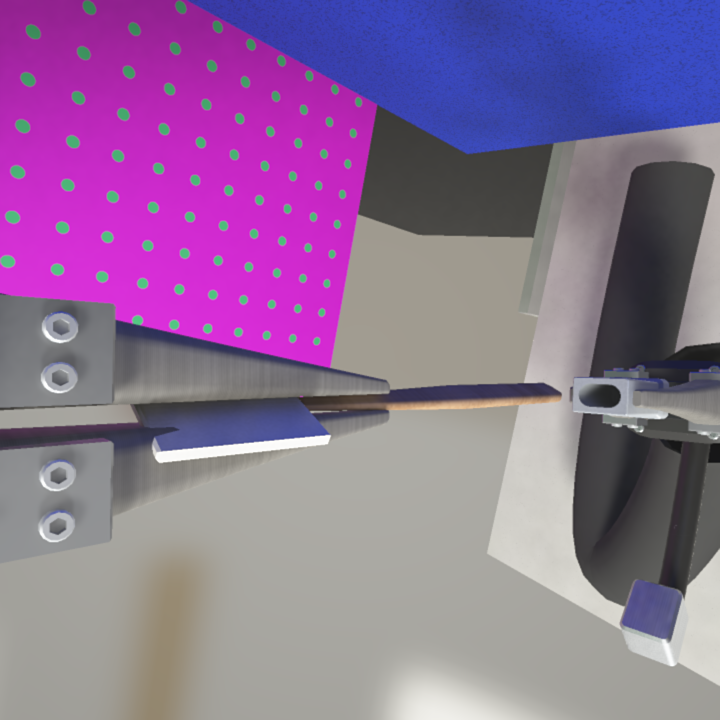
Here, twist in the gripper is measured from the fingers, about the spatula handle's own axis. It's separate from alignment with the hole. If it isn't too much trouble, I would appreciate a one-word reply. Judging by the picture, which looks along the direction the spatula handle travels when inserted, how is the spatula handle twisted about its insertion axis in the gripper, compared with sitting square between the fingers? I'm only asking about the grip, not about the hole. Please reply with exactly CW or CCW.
CW
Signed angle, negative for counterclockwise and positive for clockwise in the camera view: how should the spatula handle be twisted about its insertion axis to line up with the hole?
-29°
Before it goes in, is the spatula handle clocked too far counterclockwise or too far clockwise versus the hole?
clockwise
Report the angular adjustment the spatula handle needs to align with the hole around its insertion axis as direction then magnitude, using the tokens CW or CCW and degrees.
CCW 29
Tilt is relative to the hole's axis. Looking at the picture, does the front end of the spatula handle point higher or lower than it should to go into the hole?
higher
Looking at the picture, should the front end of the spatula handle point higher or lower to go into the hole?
lower
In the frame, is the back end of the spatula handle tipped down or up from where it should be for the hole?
down
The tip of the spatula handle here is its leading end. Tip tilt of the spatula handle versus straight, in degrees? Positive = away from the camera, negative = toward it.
-4°
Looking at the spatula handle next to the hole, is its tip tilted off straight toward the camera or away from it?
Its tip is tilted off toward the camera.
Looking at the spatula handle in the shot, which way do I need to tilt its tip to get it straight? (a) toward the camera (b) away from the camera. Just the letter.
b
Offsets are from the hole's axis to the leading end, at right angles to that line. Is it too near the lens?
No
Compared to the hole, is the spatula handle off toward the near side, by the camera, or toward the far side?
Toward the far side, 17.3 mm.
